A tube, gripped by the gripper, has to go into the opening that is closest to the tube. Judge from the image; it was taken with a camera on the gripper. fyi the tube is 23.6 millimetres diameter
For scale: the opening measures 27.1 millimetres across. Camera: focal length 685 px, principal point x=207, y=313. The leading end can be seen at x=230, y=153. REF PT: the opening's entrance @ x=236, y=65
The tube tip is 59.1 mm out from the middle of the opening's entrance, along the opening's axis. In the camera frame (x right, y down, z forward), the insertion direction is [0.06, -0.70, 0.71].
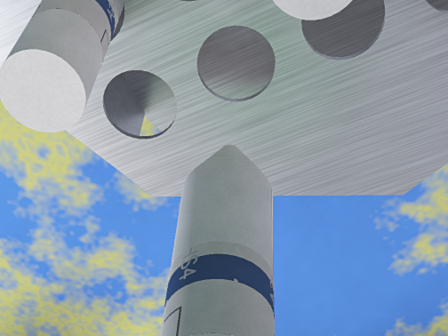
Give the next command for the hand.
It's lined up and straight, so guide it straight in.
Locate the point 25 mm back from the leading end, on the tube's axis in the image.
x=226, y=205
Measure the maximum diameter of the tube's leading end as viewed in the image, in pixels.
21
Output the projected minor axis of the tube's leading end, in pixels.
18
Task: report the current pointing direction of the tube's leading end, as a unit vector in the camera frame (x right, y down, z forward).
[0.06, -0.70, 0.71]
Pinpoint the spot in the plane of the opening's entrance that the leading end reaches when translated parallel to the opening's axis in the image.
x=235, y=62
